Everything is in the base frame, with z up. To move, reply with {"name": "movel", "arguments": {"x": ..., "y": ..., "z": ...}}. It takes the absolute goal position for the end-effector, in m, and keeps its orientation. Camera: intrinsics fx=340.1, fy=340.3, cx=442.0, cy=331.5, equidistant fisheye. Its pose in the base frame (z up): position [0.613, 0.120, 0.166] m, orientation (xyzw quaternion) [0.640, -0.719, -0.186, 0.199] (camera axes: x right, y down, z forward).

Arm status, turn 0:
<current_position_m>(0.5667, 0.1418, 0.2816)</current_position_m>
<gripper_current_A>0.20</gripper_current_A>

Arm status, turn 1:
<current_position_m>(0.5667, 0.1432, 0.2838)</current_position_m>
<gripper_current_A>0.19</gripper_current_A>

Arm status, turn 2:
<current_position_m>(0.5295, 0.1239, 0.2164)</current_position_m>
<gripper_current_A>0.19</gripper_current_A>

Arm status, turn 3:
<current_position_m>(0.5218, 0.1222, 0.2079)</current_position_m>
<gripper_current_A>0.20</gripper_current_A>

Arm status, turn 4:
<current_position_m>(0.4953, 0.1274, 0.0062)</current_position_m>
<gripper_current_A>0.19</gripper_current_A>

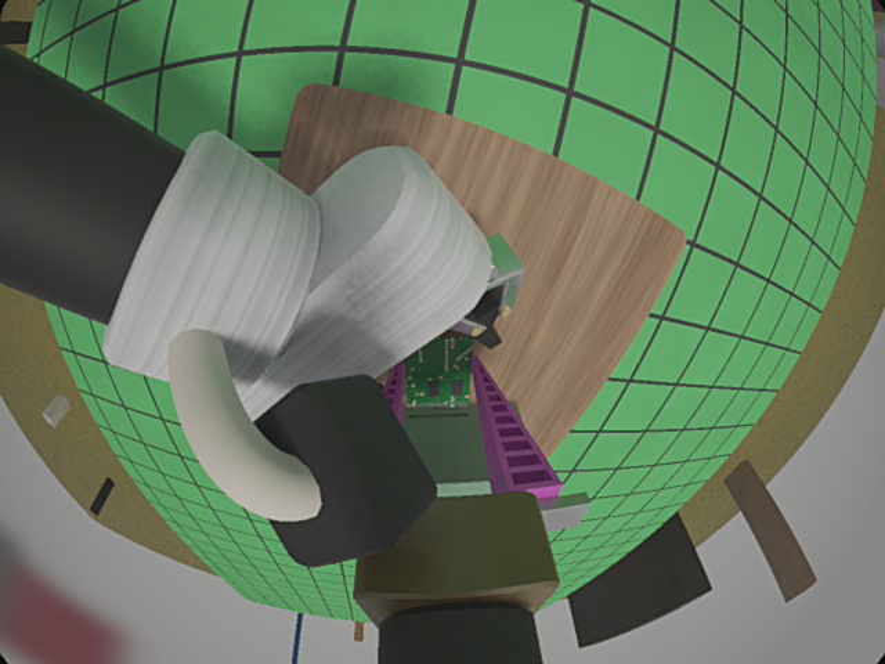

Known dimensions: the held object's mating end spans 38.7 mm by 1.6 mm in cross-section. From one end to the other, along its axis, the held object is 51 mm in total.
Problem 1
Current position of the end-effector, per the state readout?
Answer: (0.4953, 0.1274, 0.0062)
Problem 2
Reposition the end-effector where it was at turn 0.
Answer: {"name": "movel", "arguments": {"x": 0.5667, "y": 0.1418, "z": 0.2816}}
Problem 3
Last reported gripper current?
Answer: 0.19 A
